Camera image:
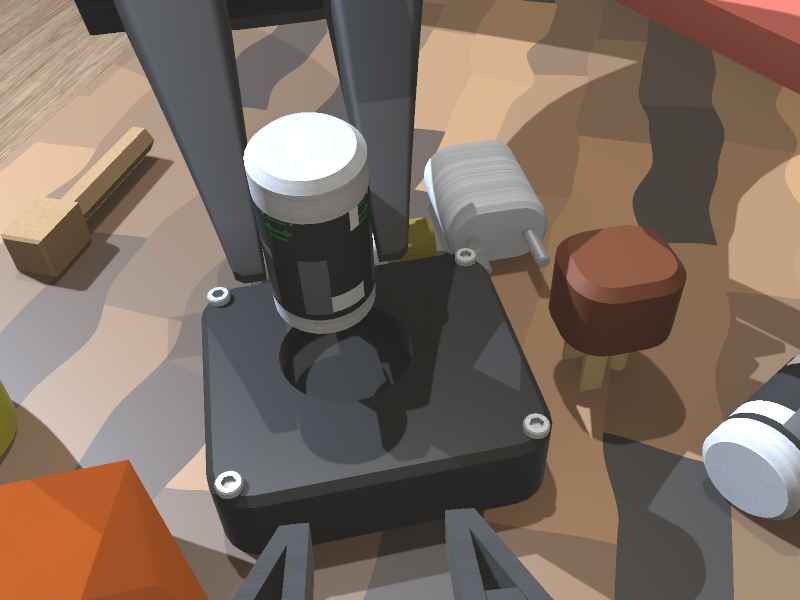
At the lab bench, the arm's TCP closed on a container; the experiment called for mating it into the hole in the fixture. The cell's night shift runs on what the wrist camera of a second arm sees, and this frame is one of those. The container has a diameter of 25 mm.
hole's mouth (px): (345, 350)
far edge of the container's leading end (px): (322, 266)
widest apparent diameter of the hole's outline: 134 px
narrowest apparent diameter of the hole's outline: 96 px
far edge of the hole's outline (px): (339, 305)
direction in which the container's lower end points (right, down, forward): [0.01, 0.62, 0.78]
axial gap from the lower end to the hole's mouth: 16.8 mm
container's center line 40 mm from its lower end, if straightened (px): (307, 161)
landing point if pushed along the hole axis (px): (332, 344)
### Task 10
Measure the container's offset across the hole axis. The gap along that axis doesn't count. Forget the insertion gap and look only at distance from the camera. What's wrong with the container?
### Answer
Too far from the camera.
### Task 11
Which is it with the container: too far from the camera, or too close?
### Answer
Too far from the camera, 2.6 mm.
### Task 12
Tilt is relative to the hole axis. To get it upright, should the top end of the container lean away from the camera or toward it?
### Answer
away
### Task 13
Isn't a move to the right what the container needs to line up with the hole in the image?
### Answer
Yes
